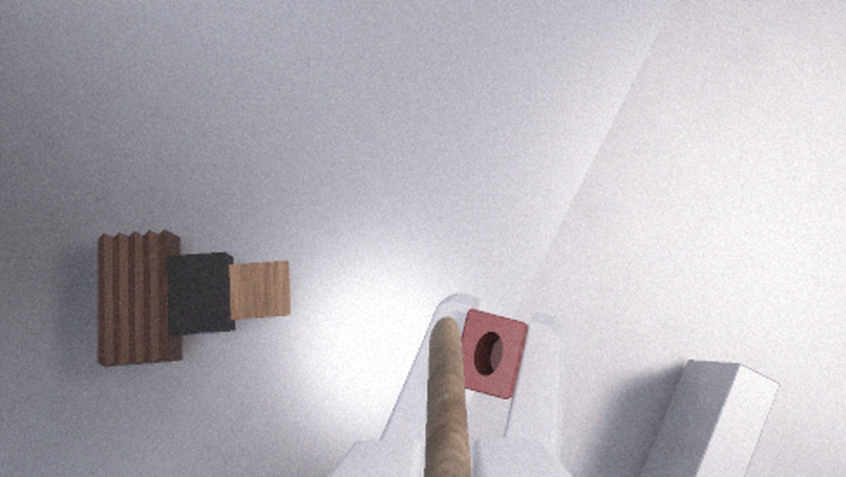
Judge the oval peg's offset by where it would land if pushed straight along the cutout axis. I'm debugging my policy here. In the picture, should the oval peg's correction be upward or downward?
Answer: Downward

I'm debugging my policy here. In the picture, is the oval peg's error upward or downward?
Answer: Upward

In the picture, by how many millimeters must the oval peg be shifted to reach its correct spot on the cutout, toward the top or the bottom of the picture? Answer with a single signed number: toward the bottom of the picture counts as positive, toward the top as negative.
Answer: +2 mm

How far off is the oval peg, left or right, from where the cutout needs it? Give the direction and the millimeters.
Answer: 4 mm left

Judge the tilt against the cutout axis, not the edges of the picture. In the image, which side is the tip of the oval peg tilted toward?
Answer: Left

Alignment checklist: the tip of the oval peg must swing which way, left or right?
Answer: right

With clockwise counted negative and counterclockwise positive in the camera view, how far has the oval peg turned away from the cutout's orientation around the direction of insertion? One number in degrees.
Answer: +6°

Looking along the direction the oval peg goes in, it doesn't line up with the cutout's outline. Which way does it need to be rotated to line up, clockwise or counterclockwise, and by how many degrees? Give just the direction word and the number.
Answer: clockwise 6

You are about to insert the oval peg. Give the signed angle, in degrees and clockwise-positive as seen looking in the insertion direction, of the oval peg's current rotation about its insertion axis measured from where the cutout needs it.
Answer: -6°

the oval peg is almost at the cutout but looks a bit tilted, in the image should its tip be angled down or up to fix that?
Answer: its tip should be angled down.
